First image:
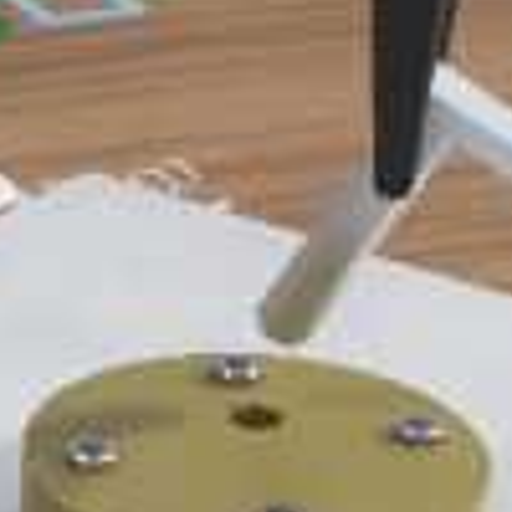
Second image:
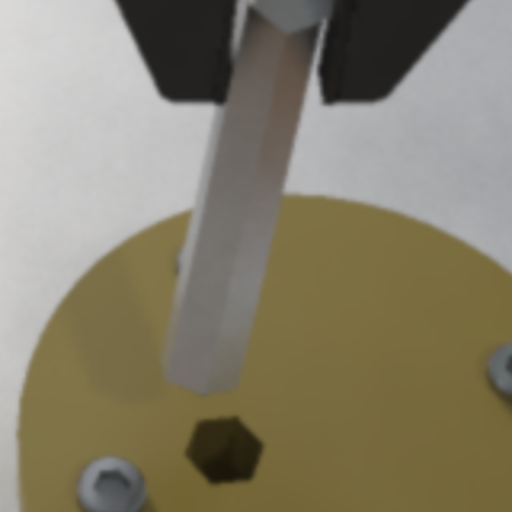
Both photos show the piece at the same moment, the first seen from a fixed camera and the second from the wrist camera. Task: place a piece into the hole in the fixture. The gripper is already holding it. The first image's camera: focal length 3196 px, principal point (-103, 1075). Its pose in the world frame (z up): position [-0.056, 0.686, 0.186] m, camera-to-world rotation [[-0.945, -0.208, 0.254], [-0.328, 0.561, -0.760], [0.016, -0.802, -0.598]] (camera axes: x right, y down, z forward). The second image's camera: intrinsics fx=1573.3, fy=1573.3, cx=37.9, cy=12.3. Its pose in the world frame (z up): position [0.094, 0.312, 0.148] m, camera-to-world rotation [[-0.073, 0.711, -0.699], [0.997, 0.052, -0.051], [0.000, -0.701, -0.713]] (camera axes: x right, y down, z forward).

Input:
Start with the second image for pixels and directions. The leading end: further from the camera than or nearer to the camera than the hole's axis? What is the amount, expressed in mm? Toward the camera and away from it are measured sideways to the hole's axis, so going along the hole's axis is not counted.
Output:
0.6 mm further
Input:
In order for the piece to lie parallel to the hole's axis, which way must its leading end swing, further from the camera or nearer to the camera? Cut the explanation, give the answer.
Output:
Further
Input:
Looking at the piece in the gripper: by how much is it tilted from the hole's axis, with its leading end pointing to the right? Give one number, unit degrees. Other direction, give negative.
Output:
-4
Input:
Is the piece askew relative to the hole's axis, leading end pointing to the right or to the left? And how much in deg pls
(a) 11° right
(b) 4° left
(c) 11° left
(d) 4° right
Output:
b
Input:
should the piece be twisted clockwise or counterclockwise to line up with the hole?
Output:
clockwise
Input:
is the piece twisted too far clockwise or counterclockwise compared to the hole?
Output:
counterclockwise
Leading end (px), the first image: (277, 328)
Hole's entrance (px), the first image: (256, 417)
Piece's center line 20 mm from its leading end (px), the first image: (364, 211)
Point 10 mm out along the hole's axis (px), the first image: (262, 341)
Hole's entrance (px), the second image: (224, 450)
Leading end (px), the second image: (197, 377)
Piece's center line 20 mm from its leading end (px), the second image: (243, 171)
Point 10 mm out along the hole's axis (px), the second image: (233, 393)
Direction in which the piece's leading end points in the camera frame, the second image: [-0.17, 0.94, 0.29]
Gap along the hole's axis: 10.5 mm
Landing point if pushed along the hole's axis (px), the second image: (189, 437)
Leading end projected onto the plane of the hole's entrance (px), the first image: (270, 408)
